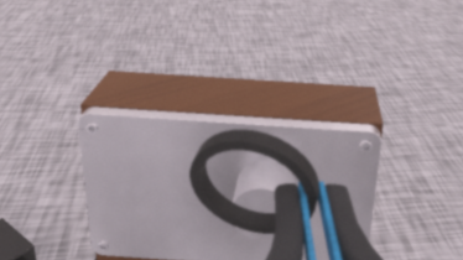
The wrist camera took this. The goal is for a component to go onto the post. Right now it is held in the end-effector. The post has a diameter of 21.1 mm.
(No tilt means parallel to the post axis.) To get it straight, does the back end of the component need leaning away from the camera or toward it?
Toward the camera
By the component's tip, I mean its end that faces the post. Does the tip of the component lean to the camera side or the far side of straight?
It leans to the camera side, by 13.3°.
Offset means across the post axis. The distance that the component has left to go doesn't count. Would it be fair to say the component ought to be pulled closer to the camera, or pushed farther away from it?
pushed
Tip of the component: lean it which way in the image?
Left
